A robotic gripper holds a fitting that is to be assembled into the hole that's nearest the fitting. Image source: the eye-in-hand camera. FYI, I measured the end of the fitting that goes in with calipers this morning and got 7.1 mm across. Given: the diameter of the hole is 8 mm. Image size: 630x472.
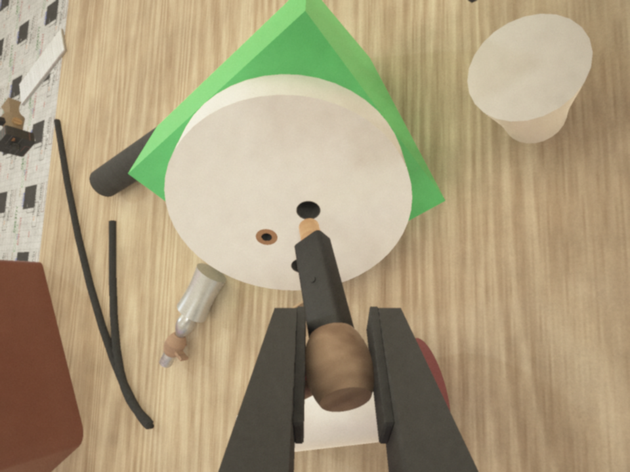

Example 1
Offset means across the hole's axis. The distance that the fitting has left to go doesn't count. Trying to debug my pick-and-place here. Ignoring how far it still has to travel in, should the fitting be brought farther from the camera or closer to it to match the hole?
Closer
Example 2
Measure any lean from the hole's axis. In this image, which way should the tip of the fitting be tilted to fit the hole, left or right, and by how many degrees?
Right, 9 degrees
